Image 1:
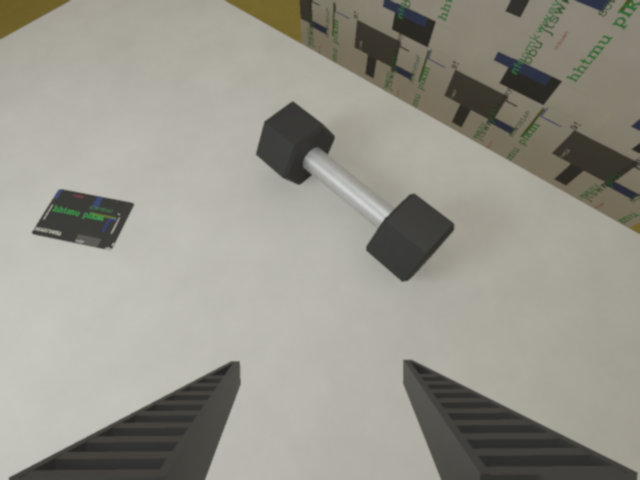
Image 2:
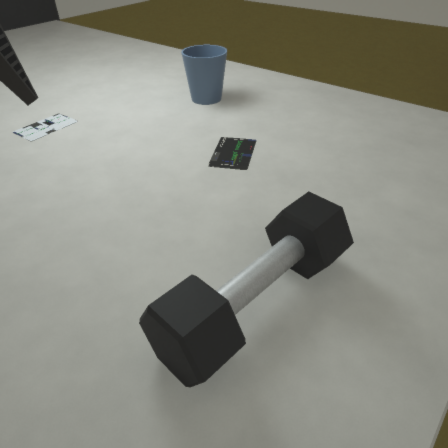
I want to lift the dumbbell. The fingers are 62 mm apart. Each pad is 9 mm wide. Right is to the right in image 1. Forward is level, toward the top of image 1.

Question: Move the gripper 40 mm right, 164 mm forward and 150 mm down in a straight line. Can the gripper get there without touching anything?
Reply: No
